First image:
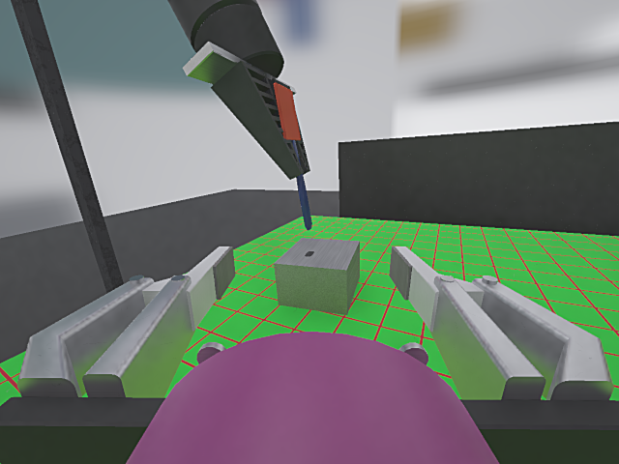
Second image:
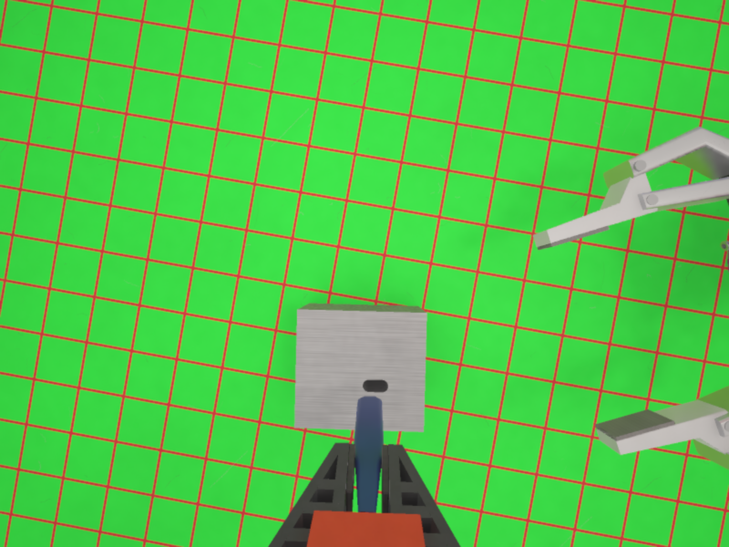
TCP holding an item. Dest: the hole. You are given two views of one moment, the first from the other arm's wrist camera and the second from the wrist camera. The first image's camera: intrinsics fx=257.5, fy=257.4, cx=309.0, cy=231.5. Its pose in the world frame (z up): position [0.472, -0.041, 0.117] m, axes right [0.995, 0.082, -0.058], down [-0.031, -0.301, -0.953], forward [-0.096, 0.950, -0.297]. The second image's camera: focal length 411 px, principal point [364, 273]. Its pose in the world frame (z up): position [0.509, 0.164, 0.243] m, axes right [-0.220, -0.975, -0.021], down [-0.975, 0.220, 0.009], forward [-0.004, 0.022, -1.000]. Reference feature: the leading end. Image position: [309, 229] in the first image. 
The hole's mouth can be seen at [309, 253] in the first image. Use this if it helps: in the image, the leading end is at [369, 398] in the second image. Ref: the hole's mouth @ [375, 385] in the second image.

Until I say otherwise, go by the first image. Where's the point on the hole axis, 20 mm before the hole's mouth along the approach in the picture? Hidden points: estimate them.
[308, 232]
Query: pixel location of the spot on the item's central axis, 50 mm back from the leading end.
[299, 172]
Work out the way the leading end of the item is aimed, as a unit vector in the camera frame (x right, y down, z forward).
[0.17, 0.95, 0.25]
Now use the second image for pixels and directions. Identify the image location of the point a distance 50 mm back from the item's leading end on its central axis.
[368, 461]
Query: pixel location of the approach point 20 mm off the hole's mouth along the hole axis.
[375, 397]
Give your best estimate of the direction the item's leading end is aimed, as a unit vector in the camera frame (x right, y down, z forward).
[0.02, -0.13, 0.99]
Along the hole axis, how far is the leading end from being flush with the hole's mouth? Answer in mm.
22.6 mm
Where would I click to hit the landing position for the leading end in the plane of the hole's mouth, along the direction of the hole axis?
[370, 385]
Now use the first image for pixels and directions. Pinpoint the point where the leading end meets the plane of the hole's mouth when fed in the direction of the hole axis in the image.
[310, 252]
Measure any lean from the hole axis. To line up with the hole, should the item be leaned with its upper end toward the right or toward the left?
Its upper end should be leaned toward the right.
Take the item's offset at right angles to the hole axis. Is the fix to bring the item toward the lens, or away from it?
Toward the lens, 2.5 mm.
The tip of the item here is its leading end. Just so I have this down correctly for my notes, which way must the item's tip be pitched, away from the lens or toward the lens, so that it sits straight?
Away
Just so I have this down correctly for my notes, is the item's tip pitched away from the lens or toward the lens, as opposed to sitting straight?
Toward
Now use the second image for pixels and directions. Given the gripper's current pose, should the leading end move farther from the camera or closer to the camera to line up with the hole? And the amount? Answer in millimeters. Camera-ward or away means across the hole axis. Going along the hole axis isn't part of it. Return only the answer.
farther, 0.3 mm
